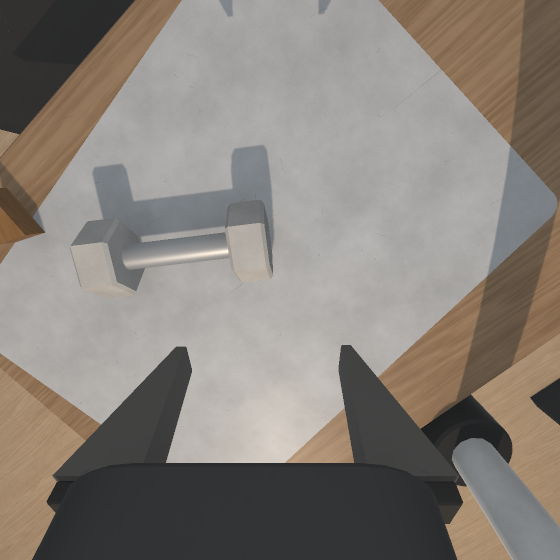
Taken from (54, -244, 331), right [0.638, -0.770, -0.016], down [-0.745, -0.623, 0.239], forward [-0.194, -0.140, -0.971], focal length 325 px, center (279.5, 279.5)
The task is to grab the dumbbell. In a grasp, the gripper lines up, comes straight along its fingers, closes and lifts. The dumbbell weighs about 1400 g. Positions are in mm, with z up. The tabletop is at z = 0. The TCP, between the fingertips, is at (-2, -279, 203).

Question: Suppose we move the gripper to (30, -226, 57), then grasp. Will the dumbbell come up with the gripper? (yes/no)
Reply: no

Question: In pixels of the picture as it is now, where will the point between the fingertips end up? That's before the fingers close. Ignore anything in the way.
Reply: (250, 209)
